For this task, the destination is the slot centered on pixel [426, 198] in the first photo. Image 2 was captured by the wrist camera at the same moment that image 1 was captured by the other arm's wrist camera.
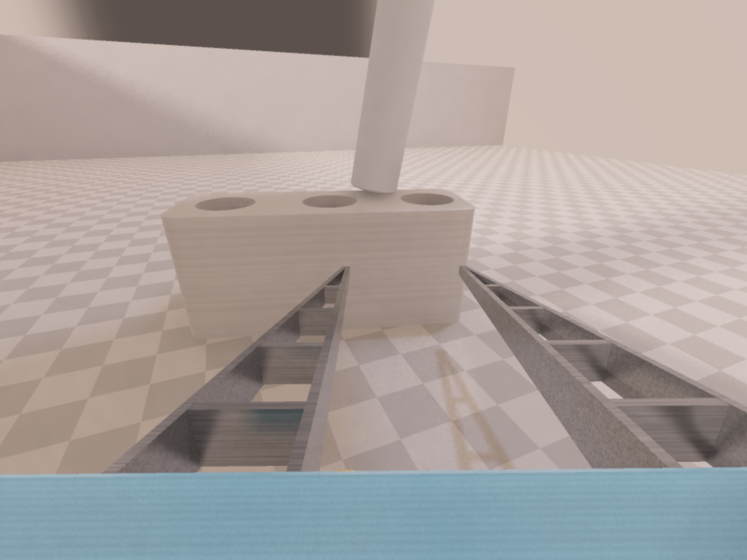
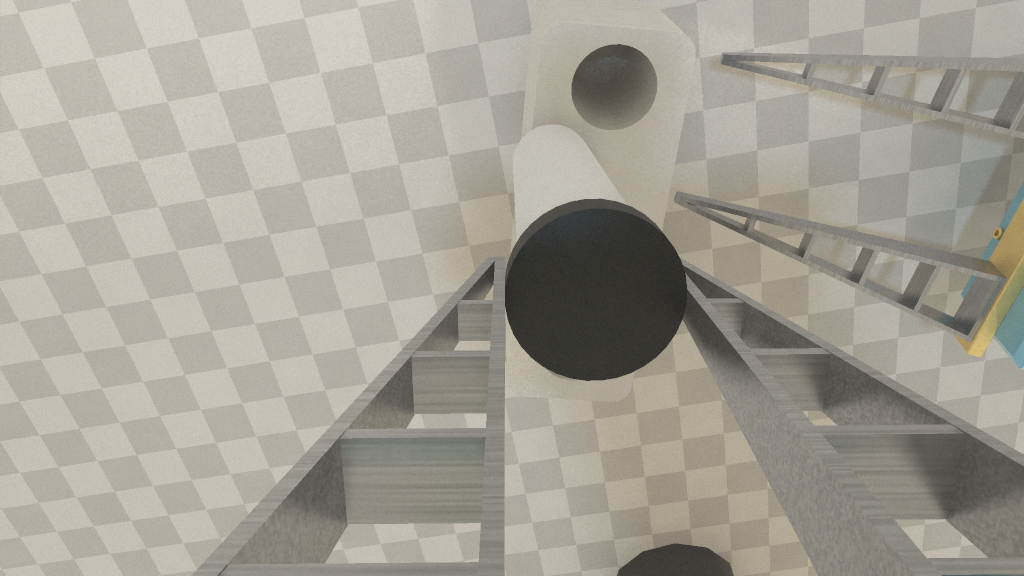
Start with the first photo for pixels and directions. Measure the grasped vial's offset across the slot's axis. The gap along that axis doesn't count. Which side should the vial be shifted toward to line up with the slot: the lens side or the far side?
the lens side
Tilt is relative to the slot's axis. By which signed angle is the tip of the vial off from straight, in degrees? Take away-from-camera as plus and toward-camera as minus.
-3°
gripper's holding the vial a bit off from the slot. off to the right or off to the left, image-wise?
to the left
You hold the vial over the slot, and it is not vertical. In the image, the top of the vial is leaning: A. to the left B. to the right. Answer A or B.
B
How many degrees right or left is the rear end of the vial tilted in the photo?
9° right.
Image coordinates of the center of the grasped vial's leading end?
(373, 188)
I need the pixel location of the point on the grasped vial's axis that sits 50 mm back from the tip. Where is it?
(391, 86)
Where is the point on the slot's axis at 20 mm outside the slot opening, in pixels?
(429, 157)
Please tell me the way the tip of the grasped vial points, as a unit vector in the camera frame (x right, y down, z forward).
[-0.18, 0.90, 0.39]
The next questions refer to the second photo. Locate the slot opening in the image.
(614, 88)
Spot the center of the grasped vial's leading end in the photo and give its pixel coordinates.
(551, 163)
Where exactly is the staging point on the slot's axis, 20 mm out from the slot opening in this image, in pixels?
(622, 105)
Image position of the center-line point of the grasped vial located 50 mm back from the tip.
(561, 194)
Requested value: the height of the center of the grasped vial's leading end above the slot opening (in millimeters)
2 mm
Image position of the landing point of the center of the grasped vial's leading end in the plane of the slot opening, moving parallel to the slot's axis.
(551, 160)
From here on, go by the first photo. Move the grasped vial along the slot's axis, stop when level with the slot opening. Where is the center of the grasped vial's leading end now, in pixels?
(373, 192)
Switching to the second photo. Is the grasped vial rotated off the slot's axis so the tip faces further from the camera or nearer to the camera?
Further
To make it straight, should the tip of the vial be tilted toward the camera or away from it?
The tip should be tilted 10° toward the camera.
